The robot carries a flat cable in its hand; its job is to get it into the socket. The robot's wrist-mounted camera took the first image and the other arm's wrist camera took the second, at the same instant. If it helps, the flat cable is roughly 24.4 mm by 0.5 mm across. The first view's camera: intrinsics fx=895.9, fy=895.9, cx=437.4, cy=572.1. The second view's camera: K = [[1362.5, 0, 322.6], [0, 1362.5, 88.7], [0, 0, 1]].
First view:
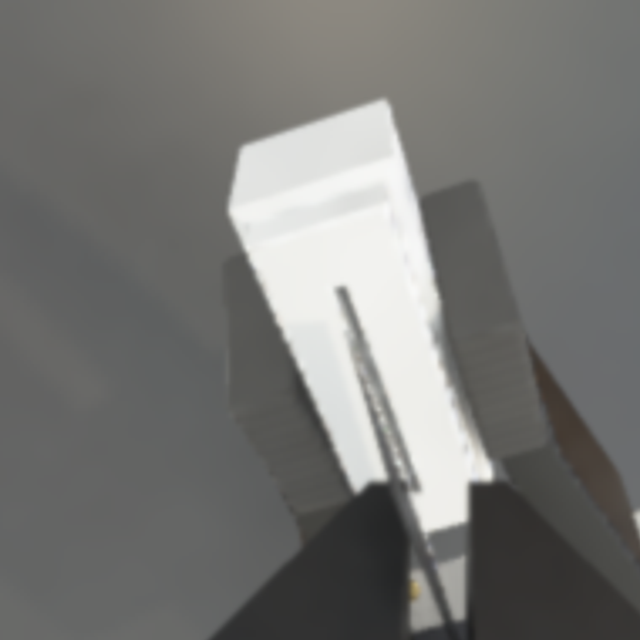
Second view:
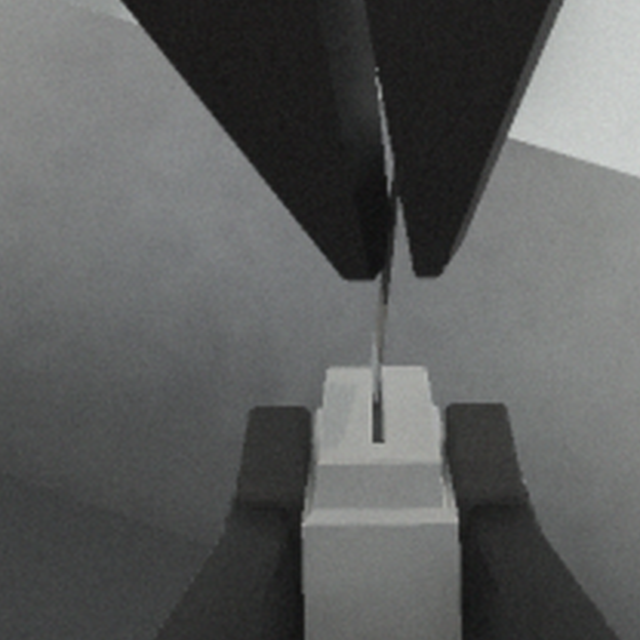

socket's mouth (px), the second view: [377, 407]
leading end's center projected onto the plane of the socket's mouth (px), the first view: [387, 421]
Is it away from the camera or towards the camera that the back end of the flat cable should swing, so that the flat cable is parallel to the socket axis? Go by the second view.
towards
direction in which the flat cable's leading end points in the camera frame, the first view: [-0.19, -0.57, 0.80]
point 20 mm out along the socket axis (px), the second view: [373, 235]
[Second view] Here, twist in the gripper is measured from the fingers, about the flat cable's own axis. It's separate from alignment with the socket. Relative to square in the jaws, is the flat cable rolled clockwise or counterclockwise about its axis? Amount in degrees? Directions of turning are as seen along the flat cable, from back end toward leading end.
counterclockwise, 17.0°
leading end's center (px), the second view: [374, 381]
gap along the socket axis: 3.8 mm
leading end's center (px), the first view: [388, 442]
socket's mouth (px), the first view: [382, 400]
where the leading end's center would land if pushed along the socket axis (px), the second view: [375, 414]
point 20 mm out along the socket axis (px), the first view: [392, 531]
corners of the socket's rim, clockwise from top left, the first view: [332, 289], [345, 285], [423, 493], [412, 495]
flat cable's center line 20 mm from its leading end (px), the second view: [393, 204]
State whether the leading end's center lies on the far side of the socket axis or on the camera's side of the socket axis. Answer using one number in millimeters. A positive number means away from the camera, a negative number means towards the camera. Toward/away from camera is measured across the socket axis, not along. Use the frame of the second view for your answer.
-2.4
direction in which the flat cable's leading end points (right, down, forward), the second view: [-0.11, 0.99, -0.04]
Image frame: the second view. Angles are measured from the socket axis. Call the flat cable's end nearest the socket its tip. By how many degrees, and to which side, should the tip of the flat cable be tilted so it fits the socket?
7.6° to the right
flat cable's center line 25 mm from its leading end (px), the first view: [435, 591]
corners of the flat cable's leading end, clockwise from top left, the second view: [370, 364], [374, 365], [378, 400], [373, 399]
